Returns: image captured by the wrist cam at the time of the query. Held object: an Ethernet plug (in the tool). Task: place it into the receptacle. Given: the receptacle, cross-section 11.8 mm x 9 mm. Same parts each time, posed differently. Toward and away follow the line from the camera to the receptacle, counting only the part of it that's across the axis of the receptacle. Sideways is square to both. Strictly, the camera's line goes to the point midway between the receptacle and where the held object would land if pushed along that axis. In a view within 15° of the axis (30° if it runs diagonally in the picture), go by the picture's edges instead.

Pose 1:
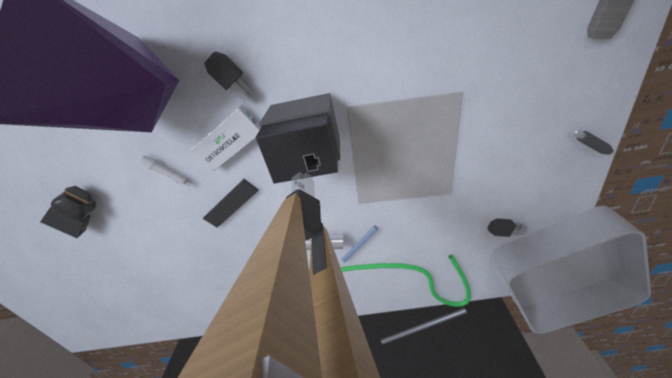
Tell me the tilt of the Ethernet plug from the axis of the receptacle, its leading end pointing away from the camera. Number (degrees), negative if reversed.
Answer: -15
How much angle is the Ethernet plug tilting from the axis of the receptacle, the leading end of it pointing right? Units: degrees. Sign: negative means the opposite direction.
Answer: -7
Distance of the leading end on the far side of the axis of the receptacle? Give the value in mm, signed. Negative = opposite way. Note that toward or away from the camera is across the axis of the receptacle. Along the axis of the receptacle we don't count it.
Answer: -3.0
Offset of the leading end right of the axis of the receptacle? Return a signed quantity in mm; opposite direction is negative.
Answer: -3.0
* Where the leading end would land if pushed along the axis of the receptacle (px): [306, 158]

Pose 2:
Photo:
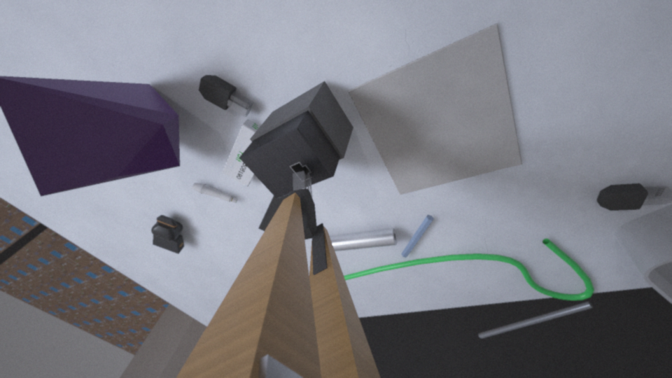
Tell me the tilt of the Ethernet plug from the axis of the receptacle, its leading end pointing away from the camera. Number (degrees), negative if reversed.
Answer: -2
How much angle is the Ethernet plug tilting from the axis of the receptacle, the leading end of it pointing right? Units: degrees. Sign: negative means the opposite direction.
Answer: -21
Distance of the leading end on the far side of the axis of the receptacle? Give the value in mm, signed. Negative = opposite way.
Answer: 0.1
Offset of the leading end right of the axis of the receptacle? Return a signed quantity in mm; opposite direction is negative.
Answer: 1.7
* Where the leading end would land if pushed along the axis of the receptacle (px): [303, 173]

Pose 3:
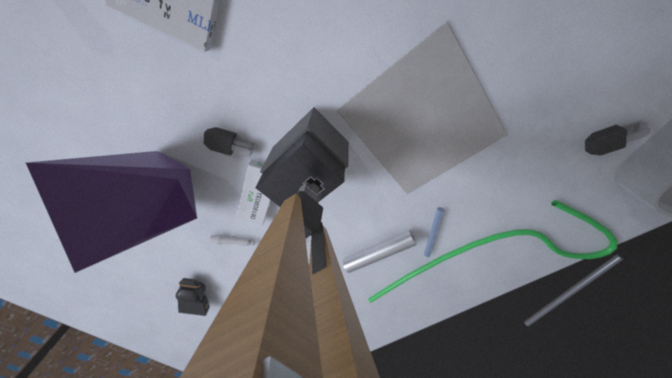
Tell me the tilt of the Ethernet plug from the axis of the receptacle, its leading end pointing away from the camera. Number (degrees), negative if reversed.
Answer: 3
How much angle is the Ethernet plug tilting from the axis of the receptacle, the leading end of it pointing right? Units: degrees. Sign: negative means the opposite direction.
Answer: 2
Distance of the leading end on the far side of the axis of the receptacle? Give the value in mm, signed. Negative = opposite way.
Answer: -3.1
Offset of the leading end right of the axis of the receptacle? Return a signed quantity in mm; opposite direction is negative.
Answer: -1.5
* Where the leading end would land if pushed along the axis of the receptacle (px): [312, 181]

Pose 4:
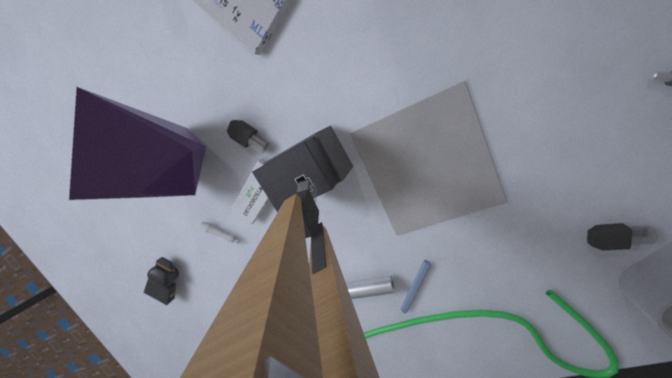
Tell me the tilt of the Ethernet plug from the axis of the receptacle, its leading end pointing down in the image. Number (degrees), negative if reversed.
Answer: -14
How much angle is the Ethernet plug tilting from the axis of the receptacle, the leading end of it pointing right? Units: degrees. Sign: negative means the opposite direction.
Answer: -13
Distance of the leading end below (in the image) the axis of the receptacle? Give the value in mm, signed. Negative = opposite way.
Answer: -4.4
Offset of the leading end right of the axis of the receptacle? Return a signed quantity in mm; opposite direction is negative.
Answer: 9.2
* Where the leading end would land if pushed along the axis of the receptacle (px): [316, 179]

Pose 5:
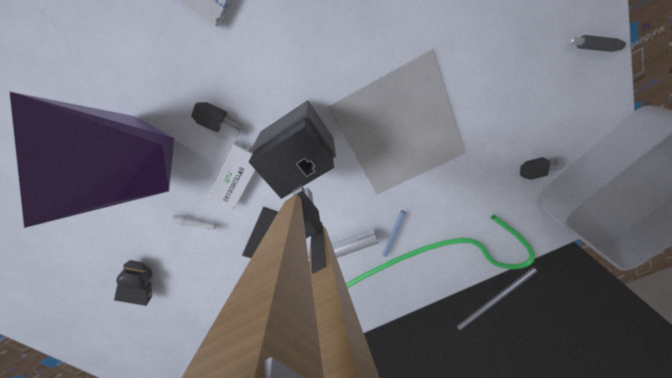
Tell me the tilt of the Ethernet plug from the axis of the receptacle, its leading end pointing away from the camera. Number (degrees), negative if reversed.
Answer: 5
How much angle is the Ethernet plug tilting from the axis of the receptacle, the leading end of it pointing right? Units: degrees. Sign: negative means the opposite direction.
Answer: -4
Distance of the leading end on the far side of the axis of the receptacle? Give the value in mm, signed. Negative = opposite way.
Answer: 3.8
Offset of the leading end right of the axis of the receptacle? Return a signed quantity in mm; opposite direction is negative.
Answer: -0.6
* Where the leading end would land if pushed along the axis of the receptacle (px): [304, 172]

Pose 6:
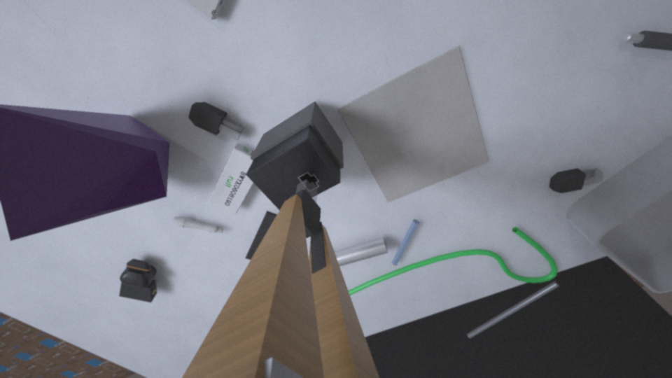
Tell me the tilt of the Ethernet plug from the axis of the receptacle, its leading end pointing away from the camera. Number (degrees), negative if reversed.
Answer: 0
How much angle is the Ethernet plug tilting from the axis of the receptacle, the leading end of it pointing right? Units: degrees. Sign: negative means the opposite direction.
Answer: 0
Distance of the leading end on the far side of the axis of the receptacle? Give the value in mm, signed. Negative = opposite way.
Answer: 0.0
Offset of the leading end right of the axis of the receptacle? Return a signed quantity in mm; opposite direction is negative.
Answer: 0.0
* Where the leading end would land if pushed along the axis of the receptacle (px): [308, 182]

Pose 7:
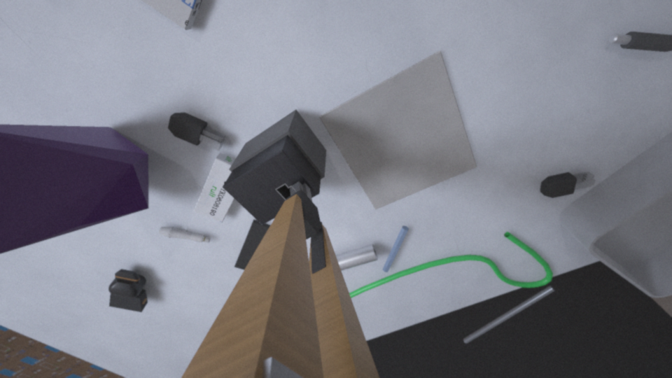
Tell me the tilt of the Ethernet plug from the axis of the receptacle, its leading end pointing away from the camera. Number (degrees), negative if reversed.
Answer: 5
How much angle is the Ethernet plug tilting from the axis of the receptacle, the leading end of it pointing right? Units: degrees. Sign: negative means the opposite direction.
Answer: -9
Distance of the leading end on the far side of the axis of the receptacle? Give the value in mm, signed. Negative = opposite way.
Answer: -5.2
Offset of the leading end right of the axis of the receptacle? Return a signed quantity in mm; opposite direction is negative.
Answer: 7.5
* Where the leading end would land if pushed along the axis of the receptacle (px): [300, 189]

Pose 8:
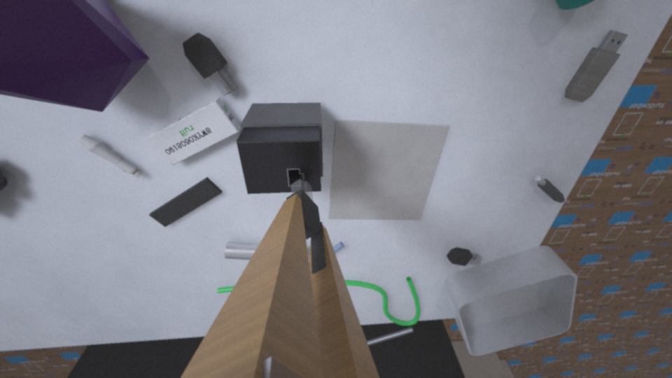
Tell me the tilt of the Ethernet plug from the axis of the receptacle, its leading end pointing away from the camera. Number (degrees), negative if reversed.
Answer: 0
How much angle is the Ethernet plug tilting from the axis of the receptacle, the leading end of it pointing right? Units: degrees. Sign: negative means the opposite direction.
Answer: -4
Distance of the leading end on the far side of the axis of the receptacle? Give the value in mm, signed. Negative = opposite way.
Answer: 2.6
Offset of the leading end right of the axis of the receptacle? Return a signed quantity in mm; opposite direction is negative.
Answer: 5.0
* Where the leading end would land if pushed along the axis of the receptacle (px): [301, 181]
